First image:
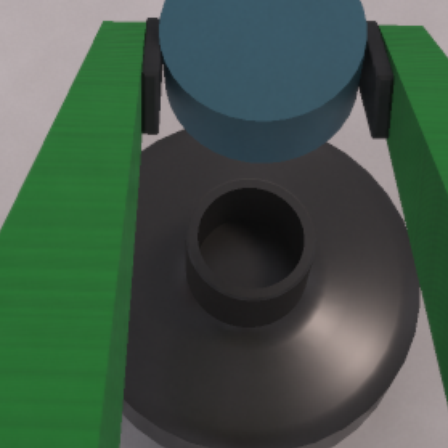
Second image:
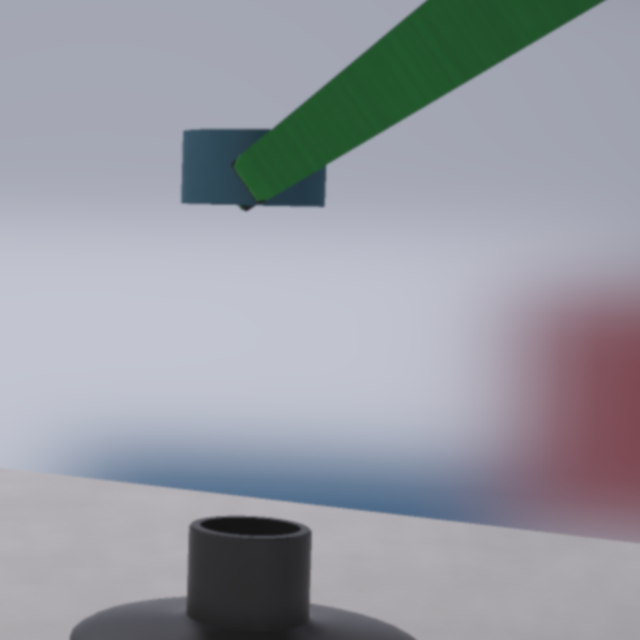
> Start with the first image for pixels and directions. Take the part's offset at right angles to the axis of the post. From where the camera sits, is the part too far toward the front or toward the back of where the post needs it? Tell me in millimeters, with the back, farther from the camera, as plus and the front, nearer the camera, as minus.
+1.5 mm
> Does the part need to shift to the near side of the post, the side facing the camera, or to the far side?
near
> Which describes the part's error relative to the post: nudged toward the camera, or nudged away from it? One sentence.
It's nudged away from the camera.
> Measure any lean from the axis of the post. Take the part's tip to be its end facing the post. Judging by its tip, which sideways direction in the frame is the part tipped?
Right
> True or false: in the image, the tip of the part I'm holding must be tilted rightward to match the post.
False
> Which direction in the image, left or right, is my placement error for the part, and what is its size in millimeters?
Left, 2.0 mm
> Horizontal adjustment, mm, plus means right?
2.0 mm
